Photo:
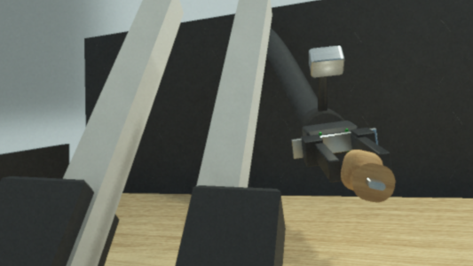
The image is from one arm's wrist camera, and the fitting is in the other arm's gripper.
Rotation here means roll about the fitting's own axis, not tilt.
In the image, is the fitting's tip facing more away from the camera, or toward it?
Toward
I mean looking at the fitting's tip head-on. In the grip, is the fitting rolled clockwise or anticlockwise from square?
Clockwise
